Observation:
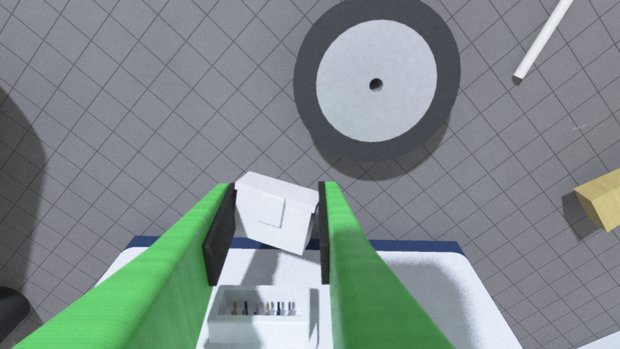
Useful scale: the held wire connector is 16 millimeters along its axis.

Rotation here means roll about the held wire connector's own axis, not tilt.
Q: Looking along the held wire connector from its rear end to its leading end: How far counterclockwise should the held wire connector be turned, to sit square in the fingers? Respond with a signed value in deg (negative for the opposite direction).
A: 15.1
